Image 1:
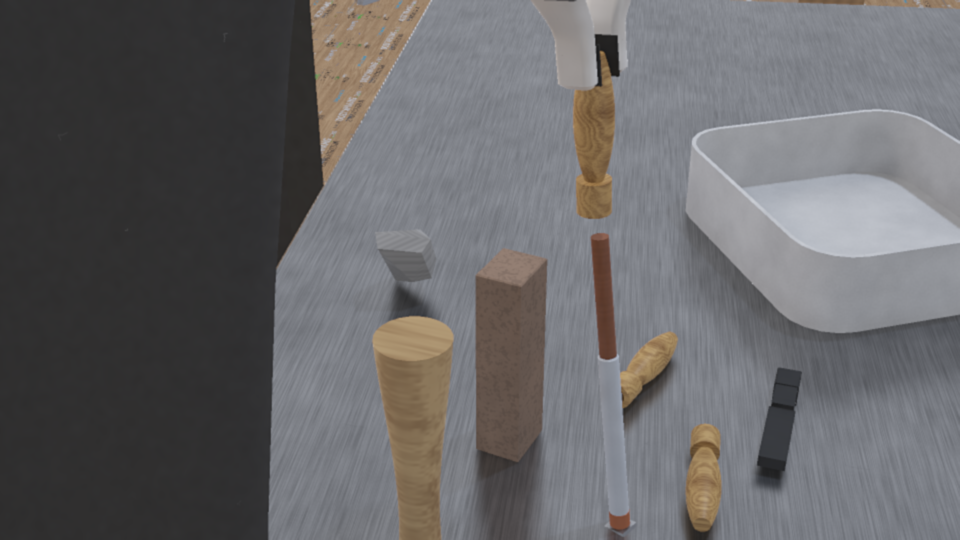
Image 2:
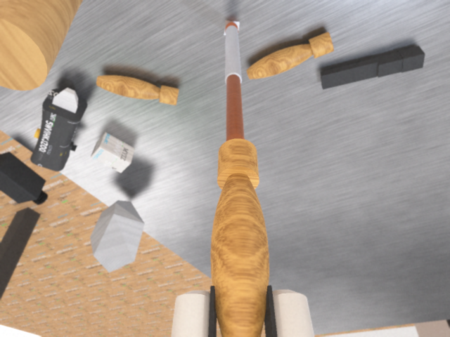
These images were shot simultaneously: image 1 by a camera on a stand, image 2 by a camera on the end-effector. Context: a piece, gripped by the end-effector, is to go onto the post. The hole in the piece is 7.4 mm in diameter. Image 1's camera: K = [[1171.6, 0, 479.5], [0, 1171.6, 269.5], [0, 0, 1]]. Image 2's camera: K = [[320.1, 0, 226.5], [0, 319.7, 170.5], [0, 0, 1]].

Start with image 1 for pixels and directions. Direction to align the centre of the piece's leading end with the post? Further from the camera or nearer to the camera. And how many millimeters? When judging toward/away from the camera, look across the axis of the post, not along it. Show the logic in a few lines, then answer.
Image 1: leading end at (594, 211), post at (599, 236)
Image 2: leading end at (237, 152), post at (235, 141)
Let g be the gap along the axis, d the offset away from image 1's camera, and s the offset to the right in image 1
s ≈ -1.5 mm
In image 1 it looks 9.4 mm out along the axis: 0.92 g + 0.39 d = 9.4
In image 2 it looks 0.7 mm across the axis (right is positive): 0.86 d + 0.5 s = 0.7
Solving: g = 9.5 mm, d = 1.7 mm
So: 1.7 mm nearer
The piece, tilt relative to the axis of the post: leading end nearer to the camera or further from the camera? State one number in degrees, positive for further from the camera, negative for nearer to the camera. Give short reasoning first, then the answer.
If it were straight, the piece would be seen about 68° from end-on
It's seen about 65° from end-on
Its back end leans 68 - 65 = 3° nearer to the camera, so its leading end points further from the camera
So: 3
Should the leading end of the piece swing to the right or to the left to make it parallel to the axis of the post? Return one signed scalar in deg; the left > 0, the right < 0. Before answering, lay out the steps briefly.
Leading end at (594, 211)
30 mm back along its center line: (594, 137)
If it were straight, that would be at (588, 136)
The difference has a component of 5.3 px to the right
At about 2.73 px/mm, that's 5.3 / 2.73 = 1.9 mm
Its back end leans asin(1.9 / 30) = 4° that way, so its leading end points to the left
So: -4
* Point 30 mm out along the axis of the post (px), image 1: (594, 162)
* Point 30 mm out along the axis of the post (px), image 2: (237, 198)
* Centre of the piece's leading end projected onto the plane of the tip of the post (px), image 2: (237, 137)
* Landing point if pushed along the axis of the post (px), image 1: (595, 235)
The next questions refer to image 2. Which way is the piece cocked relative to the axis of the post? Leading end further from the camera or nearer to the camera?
Nearer
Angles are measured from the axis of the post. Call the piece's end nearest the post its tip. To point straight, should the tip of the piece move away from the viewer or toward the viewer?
away
